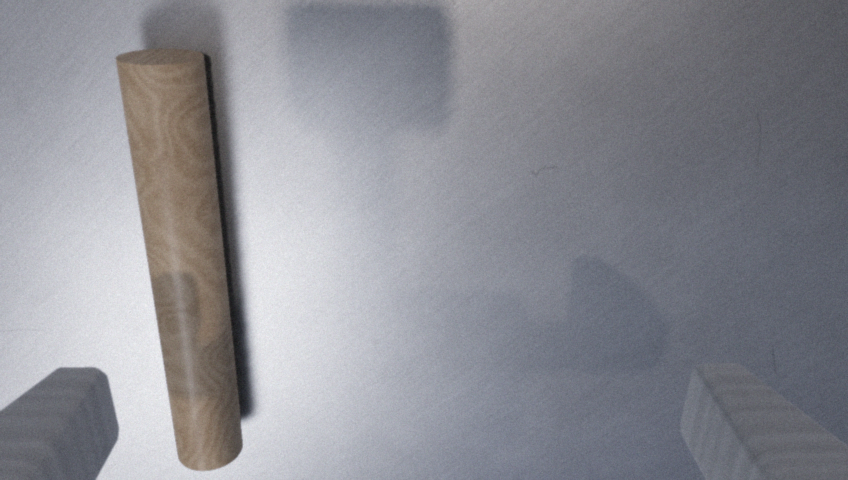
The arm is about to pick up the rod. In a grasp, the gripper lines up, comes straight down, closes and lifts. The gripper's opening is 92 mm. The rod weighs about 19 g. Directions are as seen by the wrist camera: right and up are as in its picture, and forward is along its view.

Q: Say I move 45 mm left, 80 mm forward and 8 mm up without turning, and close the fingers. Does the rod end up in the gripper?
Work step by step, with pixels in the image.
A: Open fingertips: (78, 305) and (415, 304)
Their height above the table: 4 mm
Way in: clear.
The fingers overlap it by 15 mm from their tips.
Width at the pads: 19 mm
Once gripped, the pads press on it head-on.
Weight: about 19 g
Center of mass: (188, 278), 11 mm horizontally from the middle of where it's gripped
The pads can hold that.
Answer: Yes.

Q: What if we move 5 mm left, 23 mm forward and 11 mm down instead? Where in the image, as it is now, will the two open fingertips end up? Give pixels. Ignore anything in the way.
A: (140, 434) and (616, 430)
